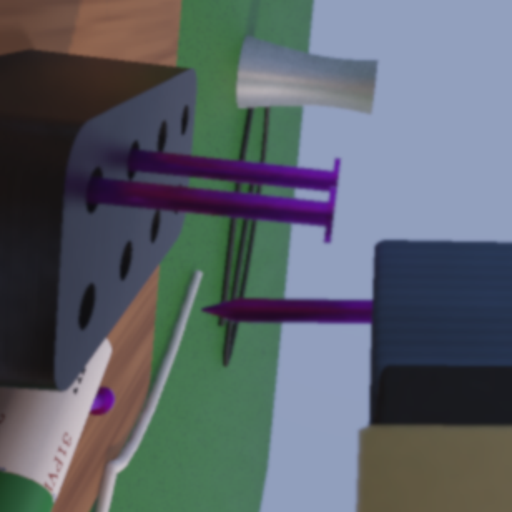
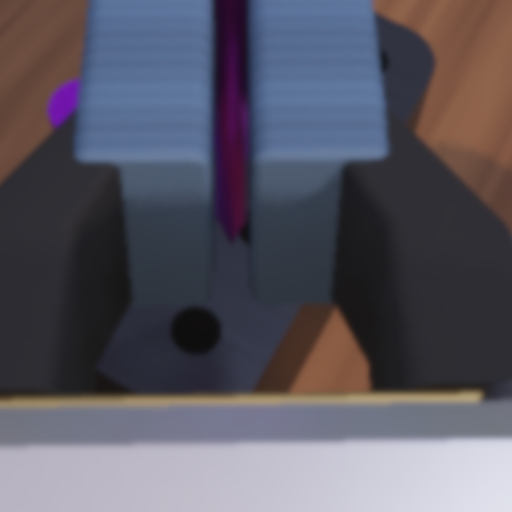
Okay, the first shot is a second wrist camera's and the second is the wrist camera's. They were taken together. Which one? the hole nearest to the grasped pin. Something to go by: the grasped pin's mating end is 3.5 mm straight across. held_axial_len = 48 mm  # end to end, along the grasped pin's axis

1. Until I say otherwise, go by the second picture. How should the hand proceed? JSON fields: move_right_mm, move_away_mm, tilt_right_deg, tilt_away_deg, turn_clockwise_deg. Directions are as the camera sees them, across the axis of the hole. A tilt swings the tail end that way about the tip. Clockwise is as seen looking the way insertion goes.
{"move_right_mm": -2.6, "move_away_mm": -3.5, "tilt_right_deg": 5, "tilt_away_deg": -1, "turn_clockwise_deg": 0}
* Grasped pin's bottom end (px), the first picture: (201, 309)
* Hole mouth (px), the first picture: (87, 306)
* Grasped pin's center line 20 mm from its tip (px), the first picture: (343, 311)
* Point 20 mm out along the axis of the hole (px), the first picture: (238, 319)
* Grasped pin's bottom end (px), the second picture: (231, 241)
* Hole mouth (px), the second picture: (196, 330)
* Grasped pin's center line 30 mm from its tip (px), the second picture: (230, 66)
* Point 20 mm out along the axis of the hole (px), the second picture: (208, 237)
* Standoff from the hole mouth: 14 mm
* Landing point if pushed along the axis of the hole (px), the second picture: (221, 306)
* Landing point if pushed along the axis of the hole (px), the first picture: (98, 300)

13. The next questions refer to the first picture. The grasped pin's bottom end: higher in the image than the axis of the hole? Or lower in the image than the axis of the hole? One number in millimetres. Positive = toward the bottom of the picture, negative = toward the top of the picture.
-1
